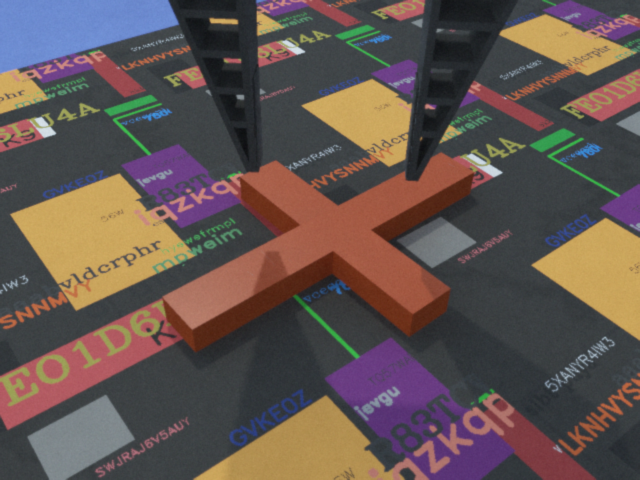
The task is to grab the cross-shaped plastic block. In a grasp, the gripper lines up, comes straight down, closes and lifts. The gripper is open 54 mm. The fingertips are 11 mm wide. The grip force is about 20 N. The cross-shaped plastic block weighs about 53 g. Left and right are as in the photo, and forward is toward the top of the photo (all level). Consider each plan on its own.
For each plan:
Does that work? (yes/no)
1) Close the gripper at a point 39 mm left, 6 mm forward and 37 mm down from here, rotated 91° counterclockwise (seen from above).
no
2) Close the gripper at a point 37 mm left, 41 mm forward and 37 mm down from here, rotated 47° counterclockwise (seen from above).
yes
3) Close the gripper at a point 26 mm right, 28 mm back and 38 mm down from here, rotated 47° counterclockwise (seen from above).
yes
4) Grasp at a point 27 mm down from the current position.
no
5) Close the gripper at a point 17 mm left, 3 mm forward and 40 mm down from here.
no
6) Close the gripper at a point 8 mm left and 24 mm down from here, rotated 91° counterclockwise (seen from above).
no
